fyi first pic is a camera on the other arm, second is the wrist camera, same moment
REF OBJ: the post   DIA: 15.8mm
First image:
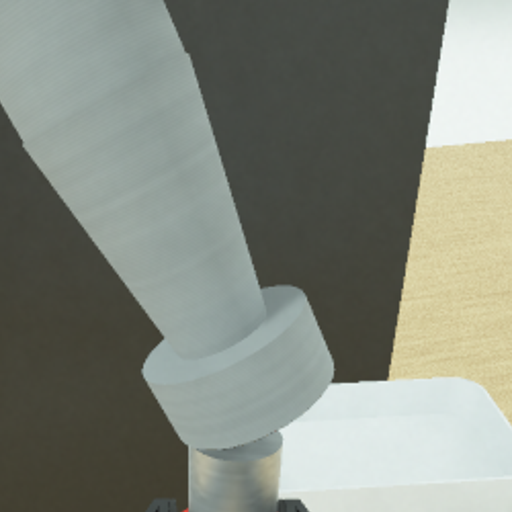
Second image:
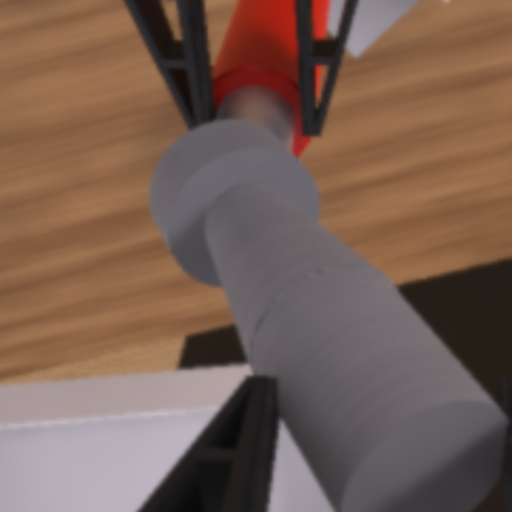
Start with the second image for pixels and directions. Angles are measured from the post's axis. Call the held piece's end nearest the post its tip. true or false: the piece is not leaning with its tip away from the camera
false

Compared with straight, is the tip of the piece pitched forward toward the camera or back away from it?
The tip is pitched back away from the camera.

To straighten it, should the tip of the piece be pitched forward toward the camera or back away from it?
The tip should be pitched forward toward the camera.

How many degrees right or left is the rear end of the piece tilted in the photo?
25° right.

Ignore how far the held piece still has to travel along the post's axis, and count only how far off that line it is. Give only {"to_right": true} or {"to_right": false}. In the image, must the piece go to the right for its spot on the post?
{"to_right": true}

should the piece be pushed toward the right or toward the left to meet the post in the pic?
toward the right

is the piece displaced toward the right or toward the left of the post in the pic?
toward the left
